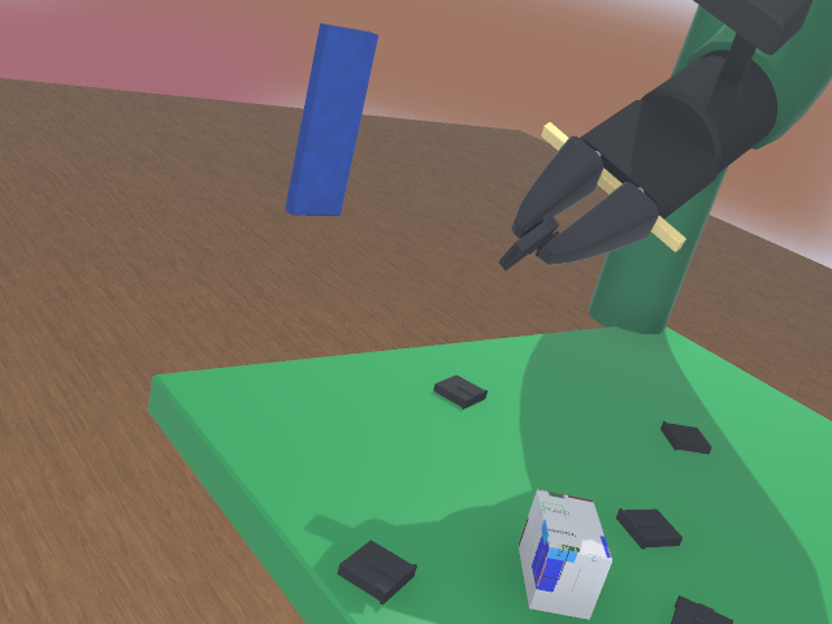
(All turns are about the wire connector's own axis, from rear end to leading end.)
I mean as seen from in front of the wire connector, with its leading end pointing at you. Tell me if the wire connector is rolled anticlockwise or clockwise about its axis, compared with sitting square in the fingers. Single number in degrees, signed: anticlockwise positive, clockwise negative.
-14
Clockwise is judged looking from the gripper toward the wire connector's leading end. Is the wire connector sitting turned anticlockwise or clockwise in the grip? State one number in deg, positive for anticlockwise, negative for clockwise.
14
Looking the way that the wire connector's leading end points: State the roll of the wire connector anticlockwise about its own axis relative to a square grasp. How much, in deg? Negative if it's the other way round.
14
